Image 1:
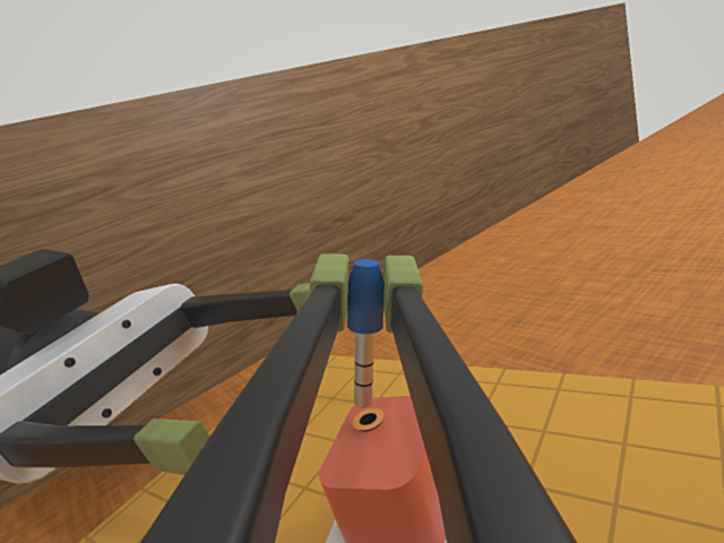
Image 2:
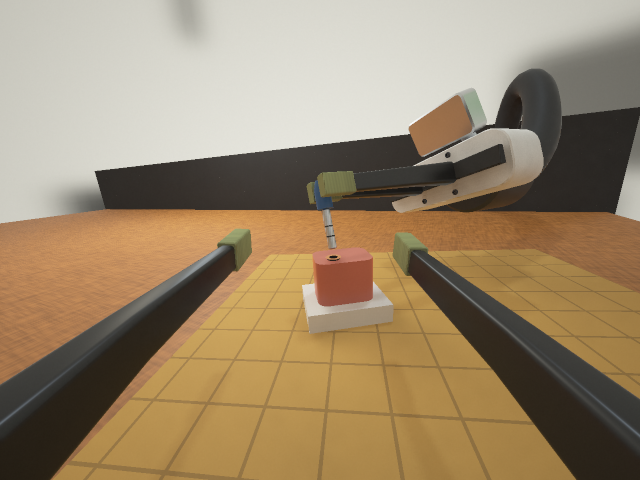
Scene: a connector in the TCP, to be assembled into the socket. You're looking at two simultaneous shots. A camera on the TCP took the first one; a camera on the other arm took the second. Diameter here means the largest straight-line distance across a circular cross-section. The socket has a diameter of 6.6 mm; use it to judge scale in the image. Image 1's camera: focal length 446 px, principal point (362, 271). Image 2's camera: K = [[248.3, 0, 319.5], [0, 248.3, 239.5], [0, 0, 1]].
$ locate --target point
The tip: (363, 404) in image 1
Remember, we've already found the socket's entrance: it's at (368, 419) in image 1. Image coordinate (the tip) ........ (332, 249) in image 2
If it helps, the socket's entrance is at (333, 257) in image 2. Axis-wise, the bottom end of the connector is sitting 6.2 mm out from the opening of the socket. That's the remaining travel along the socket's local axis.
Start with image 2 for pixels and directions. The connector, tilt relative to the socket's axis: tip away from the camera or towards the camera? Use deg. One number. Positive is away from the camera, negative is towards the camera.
-16
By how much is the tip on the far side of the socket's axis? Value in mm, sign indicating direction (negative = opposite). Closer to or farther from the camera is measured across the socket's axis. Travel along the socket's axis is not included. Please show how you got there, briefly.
Image 2: tip at (332, 249), socket at (333, 257)
Image 1: tip at (363, 404), socket at (368, 419)
Let g be the gap along the axis, d the offset away from image 2's camera, and s the offset to the right in image 2
s ≈ 0.0 mm
In image 2 it looks 5.9 mm out along the axis: 0.94 g + 0.33 d = 5.9
In image 1 it looks 0.0 mm across the axis (right is positive): 0.77 d - 0.64 s = 0.0
Solving: g = 6.3 mm, d = 0.0 mm
Answer: 0.0
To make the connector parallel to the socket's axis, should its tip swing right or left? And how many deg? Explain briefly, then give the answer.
Tip at (332, 249)
30 mm back along its center line: (325, 209)
If it were straight, that would be at (330, 208)
The difference has a component of 5.6 px left
At about 1.39 px/mm, that's 5.6 / 1.39 = 4.0 mm
Its back end leans asin(4.0 / 30) = 8° that way, so its tip points right
Answer: left, 8°
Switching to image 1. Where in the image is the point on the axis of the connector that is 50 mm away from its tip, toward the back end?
(366, 267)
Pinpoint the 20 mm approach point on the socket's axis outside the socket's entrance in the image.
(351, 370)
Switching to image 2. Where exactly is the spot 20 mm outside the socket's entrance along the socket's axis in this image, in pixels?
(332, 230)
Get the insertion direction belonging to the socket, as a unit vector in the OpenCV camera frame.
[0.06, 0.96, 0.26]
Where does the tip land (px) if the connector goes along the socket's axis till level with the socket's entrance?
(333, 257)
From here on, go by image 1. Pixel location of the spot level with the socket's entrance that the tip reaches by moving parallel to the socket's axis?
(368, 418)
